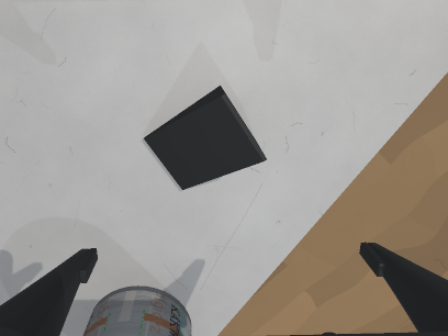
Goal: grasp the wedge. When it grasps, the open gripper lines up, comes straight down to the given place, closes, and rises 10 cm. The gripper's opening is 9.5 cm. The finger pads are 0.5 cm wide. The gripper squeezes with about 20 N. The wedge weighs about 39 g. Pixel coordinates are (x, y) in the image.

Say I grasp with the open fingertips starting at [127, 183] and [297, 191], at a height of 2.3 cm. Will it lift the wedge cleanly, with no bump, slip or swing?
No
